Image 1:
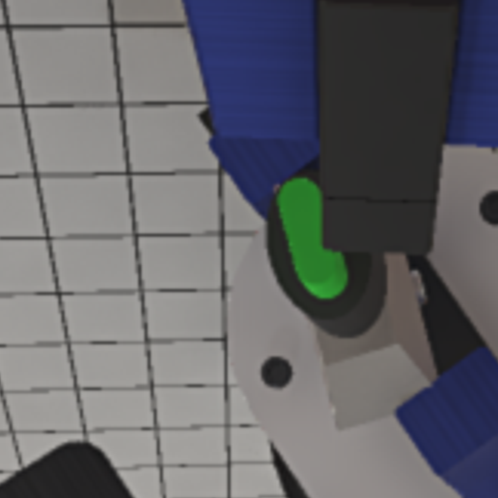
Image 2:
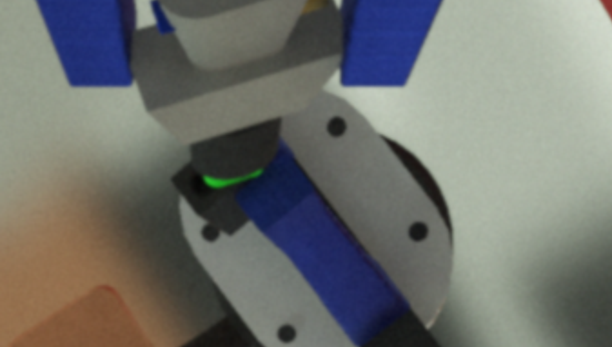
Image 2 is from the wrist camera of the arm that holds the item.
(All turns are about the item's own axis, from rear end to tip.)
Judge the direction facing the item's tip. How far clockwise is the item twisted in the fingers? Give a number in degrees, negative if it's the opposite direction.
20
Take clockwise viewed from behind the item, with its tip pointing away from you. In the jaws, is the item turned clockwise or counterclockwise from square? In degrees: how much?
Counterclockwise, 20°
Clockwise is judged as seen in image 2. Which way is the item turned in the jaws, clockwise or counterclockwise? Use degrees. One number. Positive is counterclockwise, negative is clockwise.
20
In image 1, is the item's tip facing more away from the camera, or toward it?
Toward
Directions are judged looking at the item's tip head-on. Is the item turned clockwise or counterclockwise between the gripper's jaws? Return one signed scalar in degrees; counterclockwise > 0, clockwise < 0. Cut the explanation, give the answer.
-20
